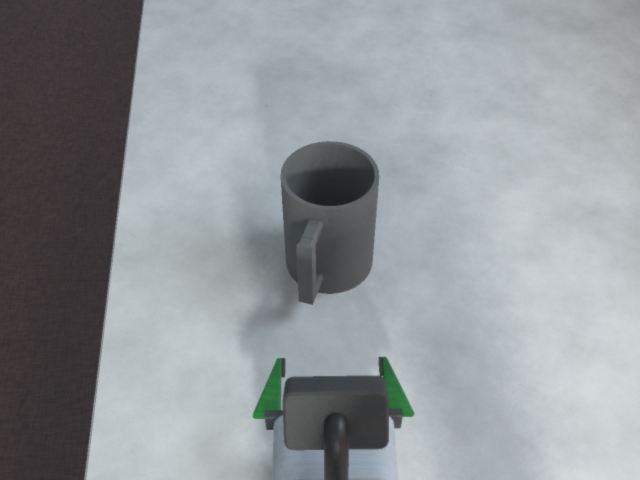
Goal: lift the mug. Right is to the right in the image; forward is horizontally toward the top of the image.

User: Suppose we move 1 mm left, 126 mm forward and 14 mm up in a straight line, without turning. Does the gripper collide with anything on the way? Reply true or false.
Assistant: true
